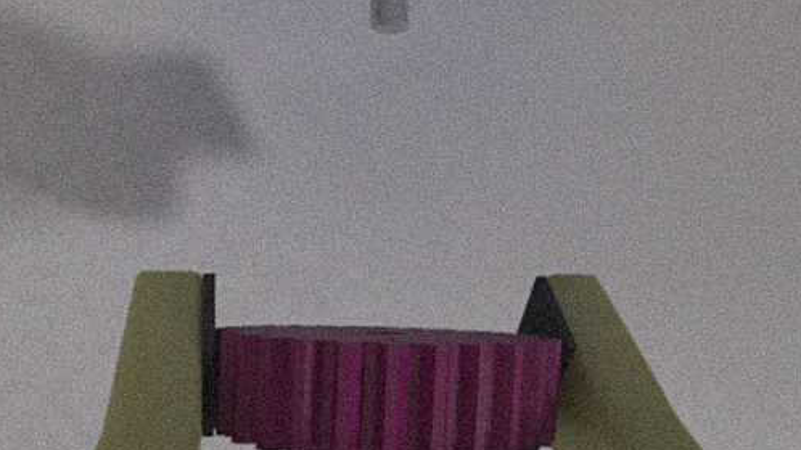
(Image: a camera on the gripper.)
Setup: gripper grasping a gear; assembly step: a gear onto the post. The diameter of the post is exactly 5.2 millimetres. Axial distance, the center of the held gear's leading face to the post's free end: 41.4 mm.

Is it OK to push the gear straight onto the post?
Yes. It's lined up and straight, so guide it straight on.

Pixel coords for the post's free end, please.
(390, 28)

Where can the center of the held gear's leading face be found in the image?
(387, 333)

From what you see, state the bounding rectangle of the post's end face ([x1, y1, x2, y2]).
[371, 22, 408, 34]

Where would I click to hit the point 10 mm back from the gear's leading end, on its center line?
(384, 408)

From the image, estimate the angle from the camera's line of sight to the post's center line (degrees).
71°

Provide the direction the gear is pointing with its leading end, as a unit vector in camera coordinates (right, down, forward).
[0.03, -1.00, 0.03]

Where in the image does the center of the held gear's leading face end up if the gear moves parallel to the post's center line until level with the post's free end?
(390, 29)

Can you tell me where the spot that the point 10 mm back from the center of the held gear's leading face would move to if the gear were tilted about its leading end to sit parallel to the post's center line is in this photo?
(384, 408)
